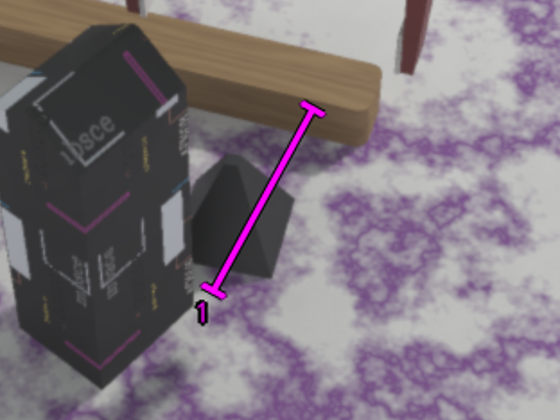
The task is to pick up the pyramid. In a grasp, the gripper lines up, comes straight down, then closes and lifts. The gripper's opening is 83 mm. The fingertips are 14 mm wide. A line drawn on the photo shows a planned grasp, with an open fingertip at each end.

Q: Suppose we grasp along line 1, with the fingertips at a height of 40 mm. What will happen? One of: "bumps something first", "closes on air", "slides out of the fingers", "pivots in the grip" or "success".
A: closes on air
